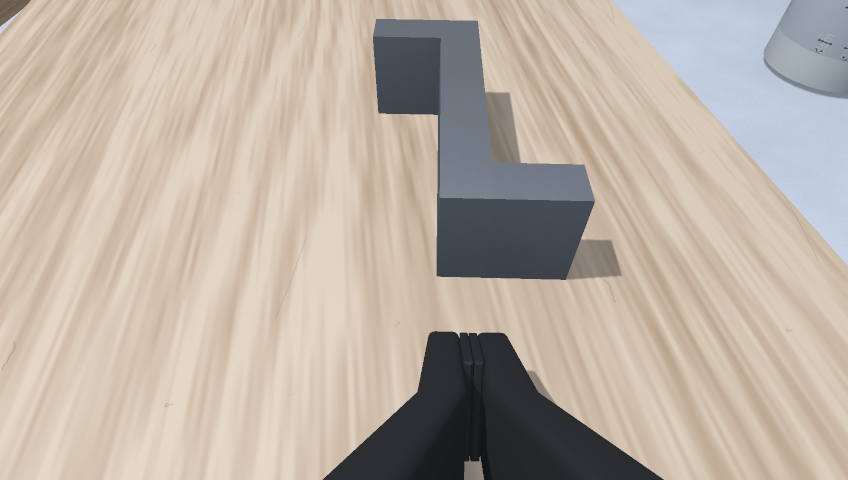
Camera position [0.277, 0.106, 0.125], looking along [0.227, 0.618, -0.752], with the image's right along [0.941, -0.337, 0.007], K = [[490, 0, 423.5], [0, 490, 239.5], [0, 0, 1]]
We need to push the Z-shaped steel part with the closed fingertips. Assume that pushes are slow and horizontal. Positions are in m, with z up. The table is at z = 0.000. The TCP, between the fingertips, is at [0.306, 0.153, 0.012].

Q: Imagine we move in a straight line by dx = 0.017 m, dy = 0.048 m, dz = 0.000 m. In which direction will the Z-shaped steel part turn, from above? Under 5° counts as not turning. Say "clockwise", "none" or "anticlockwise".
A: none

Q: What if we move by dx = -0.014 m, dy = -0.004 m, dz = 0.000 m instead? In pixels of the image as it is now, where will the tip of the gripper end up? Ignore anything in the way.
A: [416, 412]

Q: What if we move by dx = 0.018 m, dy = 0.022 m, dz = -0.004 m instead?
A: [493, 294]

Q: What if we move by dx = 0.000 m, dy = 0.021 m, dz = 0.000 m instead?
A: [435, 307]

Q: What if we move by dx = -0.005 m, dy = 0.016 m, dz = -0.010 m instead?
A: [427, 348]

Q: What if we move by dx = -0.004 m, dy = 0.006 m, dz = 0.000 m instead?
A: [442, 361]
